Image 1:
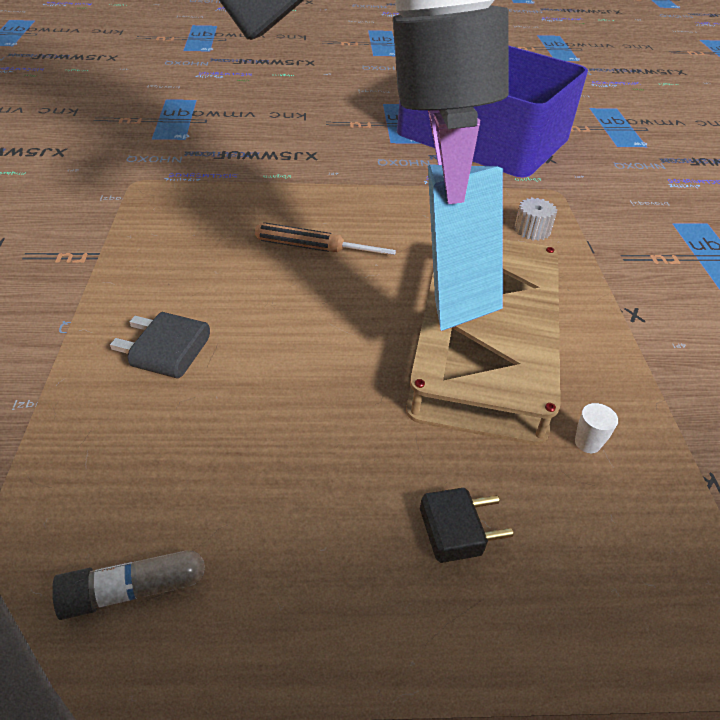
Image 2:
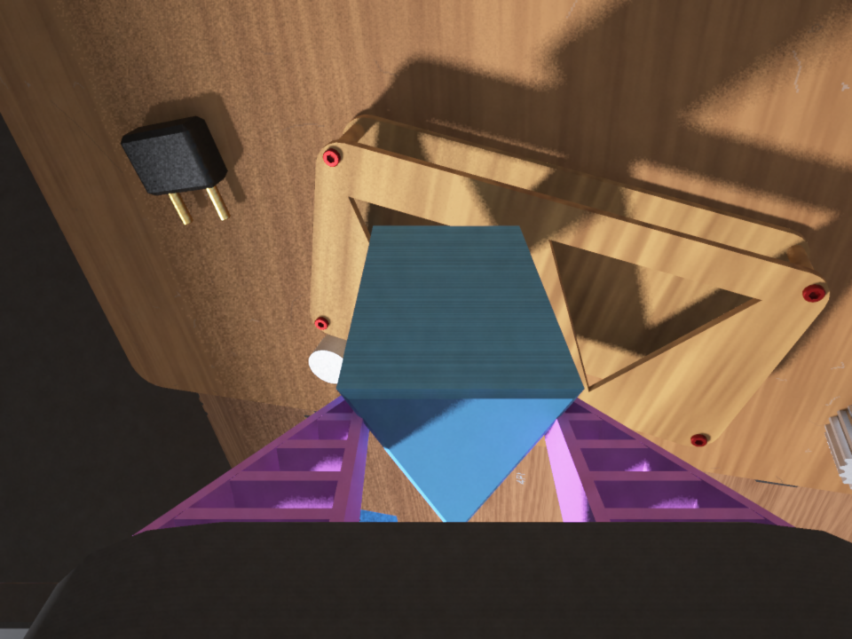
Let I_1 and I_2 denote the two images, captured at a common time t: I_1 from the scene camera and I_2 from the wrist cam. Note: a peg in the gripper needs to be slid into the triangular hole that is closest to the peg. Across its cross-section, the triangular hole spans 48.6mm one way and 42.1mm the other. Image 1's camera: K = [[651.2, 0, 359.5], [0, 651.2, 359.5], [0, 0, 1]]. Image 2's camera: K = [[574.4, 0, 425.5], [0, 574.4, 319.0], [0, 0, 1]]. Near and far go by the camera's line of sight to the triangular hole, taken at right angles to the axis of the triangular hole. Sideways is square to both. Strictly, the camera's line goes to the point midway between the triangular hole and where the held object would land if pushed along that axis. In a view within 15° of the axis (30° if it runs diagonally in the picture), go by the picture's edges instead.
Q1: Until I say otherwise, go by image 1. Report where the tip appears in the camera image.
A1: (459, 313)
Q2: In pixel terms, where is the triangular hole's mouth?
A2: (472, 355)
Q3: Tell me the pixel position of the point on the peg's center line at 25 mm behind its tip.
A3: (457, 273)
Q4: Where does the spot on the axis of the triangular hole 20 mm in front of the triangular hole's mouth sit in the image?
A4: (478, 329)
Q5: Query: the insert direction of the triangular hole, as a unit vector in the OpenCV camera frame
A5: [-0.05, 0.71, 0.70]
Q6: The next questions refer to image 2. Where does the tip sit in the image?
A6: (445, 263)
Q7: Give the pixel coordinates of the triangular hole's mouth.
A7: (411, 251)
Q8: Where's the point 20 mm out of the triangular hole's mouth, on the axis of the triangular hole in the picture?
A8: (394, 284)
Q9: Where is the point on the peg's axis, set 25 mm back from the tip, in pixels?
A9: (448, 301)
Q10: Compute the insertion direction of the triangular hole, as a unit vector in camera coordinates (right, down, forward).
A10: [0.26, -0.61, 0.75]
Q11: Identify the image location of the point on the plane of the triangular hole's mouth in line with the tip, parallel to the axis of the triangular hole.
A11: (457, 234)
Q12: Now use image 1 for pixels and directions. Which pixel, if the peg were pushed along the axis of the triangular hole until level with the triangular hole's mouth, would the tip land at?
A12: (454, 335)
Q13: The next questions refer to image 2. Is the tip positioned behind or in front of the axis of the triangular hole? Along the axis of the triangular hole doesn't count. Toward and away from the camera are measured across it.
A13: In front
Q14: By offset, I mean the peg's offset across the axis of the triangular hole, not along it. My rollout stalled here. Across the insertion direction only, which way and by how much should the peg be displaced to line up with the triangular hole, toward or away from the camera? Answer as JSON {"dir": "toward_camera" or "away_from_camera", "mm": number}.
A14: {"dir": "away_from_camera", "mm": 14}
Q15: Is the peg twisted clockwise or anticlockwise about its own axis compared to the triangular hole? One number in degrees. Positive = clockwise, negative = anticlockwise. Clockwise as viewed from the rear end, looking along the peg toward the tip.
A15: -11
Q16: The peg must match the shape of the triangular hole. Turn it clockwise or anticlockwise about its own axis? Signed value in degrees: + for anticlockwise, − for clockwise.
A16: -11
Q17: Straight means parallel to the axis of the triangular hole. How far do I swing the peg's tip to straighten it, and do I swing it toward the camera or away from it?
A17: 14°, toward the camera
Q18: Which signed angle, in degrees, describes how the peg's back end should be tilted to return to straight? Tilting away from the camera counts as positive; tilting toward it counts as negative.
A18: +14°
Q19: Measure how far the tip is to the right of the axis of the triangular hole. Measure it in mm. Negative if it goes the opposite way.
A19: +11
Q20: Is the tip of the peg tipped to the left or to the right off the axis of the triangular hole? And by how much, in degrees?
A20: 10° left
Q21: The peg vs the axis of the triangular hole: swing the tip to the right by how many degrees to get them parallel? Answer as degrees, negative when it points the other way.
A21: +10
